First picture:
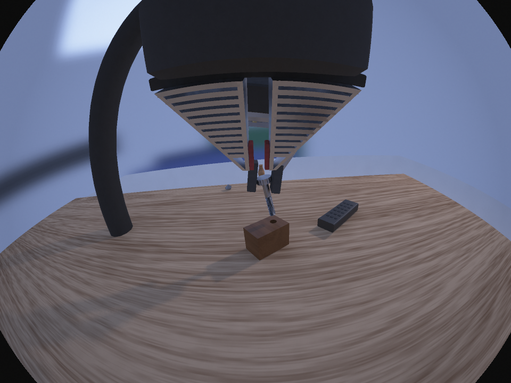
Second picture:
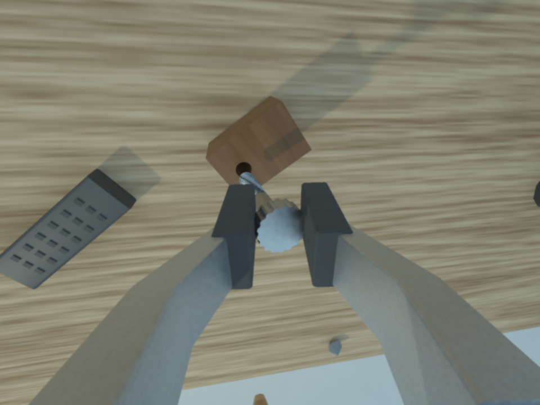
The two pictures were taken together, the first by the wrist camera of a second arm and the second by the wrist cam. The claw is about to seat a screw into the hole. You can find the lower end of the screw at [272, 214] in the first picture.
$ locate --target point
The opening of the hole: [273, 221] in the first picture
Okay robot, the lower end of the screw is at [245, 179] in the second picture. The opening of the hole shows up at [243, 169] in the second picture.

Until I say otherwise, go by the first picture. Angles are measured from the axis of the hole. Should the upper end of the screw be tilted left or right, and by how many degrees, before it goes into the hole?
Right, 10 degrees
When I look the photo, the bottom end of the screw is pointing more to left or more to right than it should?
right
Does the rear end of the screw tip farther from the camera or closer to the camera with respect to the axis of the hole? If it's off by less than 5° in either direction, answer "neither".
neither
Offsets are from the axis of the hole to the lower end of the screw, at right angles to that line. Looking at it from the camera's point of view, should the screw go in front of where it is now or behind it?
front
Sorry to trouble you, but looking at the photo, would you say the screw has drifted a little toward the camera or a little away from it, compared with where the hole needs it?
away
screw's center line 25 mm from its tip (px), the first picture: [268, 197]
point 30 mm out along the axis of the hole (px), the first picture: [272, 200]
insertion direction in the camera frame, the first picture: [0.08, 0.93, 0.36]
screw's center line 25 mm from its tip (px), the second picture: [260, 198]
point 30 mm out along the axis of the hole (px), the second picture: [248, 192]
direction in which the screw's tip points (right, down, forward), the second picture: [-0.34, -0.42, 0.84]
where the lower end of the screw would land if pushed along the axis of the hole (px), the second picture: [244, 172]
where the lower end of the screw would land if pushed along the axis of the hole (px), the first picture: [272, 220]
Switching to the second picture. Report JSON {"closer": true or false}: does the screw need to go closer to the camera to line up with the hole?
{"closer": true}
